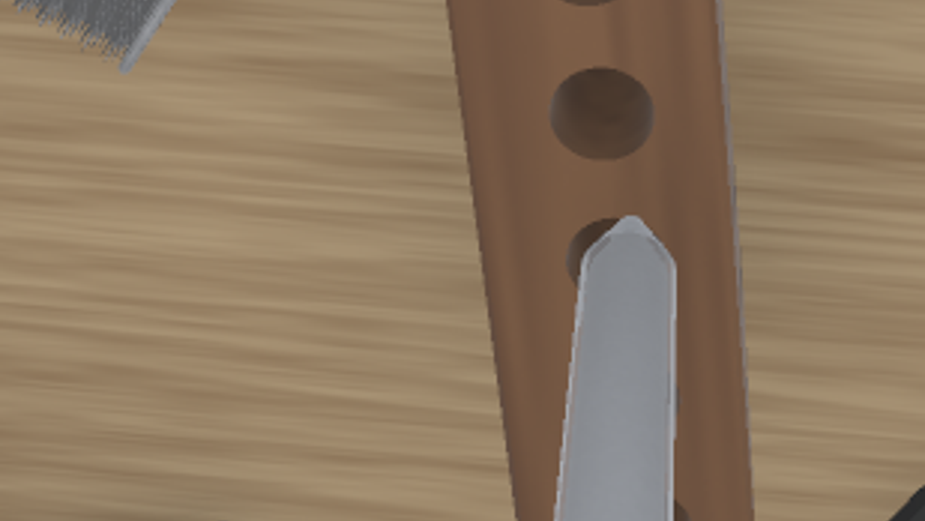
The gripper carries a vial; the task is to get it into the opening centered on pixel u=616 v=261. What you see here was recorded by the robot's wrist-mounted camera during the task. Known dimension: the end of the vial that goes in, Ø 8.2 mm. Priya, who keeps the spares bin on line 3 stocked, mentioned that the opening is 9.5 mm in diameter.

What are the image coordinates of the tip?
(631, 225)

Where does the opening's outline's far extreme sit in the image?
(614, 304)

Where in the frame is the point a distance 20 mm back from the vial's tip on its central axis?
(622, 367)

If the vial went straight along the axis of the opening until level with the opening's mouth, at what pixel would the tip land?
(632, 211)

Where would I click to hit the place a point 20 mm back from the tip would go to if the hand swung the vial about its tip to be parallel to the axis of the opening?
(622, 367)

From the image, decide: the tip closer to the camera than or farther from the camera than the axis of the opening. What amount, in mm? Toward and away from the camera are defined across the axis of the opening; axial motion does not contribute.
6 mm closer

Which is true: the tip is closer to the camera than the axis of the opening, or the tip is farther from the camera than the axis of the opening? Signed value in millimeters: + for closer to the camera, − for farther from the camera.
6

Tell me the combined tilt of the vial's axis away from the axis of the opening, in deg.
0
